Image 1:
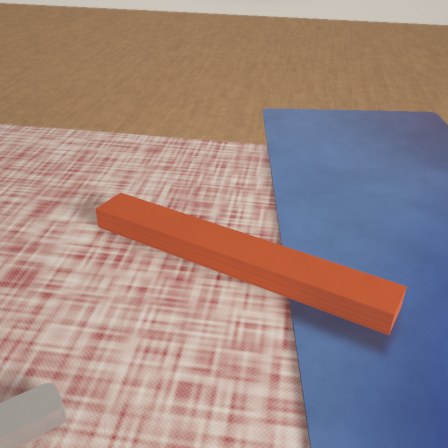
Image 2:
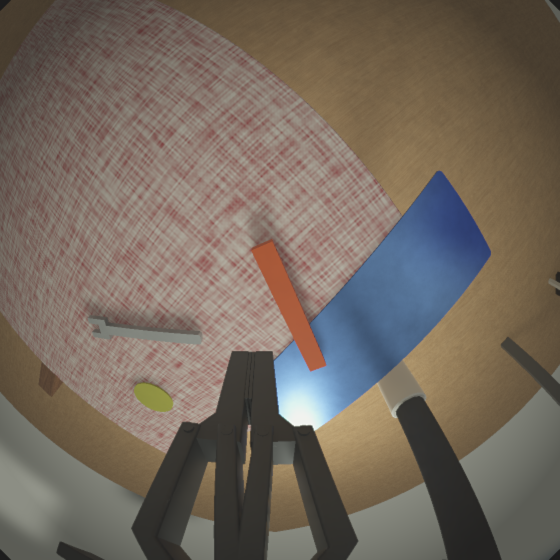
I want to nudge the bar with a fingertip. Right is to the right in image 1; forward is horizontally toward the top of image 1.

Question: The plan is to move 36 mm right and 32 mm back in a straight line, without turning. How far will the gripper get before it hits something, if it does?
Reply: All the way
